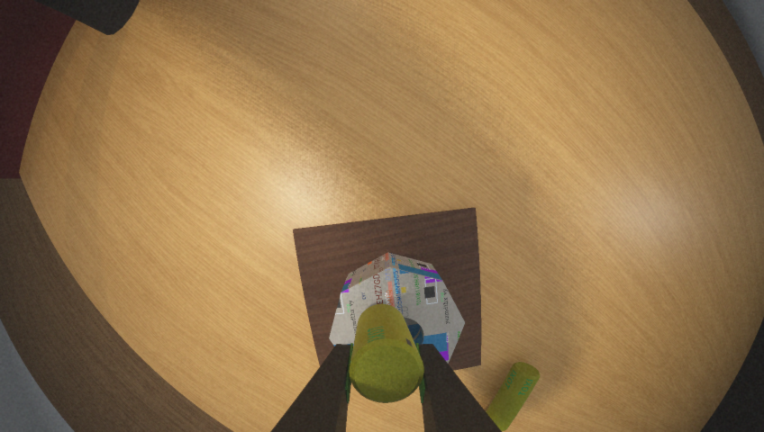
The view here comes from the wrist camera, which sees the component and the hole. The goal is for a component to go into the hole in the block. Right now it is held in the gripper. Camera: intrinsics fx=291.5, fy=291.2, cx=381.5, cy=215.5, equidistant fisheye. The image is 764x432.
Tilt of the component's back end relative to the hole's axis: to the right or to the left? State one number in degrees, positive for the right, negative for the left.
3

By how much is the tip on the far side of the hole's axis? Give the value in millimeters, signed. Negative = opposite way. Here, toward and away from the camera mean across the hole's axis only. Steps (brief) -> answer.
Tip at x=381, y=326, hole at x=401, y=337
Gap along the axis ≈ 6.4 mm
Pushed straight in, it lands at x=381, y=321
Its miss has a component of 17.4 px nearer to the camera
Scale that way ≈ 1.38 px/mm
Offset = 17.4 / 1.38 = 12.6 mm
So: -12.6

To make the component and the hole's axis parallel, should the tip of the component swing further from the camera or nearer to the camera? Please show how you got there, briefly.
If it were straight, the component would be seen about 26° from end-on
It's seen about 17° from end-on
Its back end leans 26 - 17 = 9° nearer to the camera, so its tip points further from the camera
So: Nearer
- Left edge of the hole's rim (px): x=378, y=339
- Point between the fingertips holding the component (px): x=384, y=350
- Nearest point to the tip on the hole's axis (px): x=401, y=342
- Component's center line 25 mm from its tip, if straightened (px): x=381, y=346
